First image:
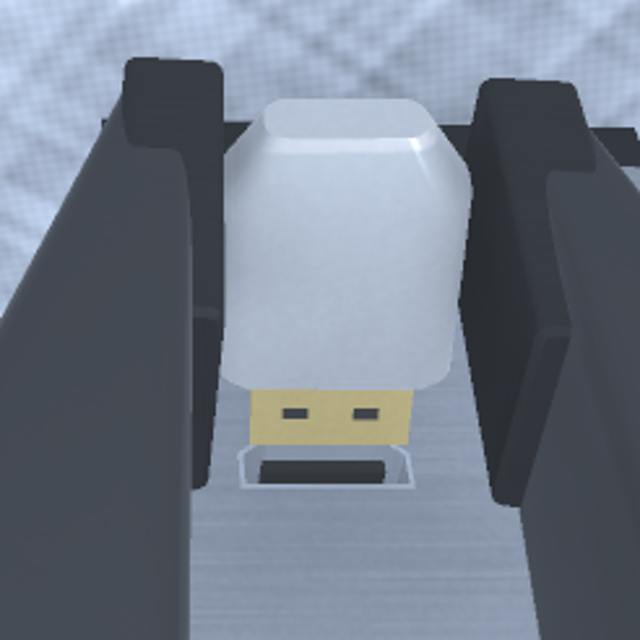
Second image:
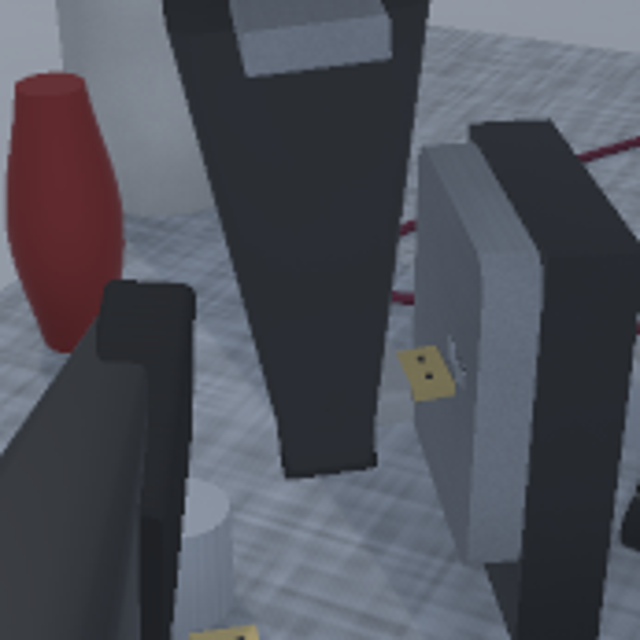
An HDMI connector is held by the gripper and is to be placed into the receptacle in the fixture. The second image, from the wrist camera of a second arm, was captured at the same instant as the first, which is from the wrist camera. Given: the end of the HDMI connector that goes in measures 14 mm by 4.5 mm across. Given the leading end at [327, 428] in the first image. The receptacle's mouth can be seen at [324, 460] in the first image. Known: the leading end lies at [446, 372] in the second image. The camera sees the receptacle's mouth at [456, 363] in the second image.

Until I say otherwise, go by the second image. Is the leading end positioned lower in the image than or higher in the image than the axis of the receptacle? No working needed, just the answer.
lower
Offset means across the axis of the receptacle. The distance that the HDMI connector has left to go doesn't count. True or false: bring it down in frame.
False
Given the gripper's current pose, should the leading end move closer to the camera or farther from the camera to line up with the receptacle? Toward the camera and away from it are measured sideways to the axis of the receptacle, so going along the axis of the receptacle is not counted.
closer
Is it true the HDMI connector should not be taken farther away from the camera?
Yes
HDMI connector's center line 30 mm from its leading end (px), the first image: [343, 165]
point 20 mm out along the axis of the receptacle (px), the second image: [356, 370]
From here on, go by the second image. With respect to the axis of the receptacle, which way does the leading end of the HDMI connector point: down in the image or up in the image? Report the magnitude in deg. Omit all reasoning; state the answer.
up, 6 degrees
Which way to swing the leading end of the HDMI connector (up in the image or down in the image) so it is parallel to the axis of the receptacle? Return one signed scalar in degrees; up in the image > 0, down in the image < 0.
-6
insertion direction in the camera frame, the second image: [0.99, -0.07, 0.08]
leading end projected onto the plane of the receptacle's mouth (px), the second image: [455, 372]
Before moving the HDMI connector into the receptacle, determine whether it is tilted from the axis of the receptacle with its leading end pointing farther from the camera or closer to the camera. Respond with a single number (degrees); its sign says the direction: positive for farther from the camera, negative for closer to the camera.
1
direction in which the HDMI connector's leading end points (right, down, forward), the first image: [0.01, 0.77, 0.63]
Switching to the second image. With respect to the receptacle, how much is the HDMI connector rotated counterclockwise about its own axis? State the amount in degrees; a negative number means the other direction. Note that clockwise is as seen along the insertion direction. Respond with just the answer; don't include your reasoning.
-4
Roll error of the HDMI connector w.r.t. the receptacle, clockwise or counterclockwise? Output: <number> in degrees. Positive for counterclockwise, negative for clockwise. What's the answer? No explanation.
-4
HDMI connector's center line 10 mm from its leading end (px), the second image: [397, 381]
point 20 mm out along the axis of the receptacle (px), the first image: [355, 310]
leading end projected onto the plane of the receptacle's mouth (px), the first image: [324, 442]
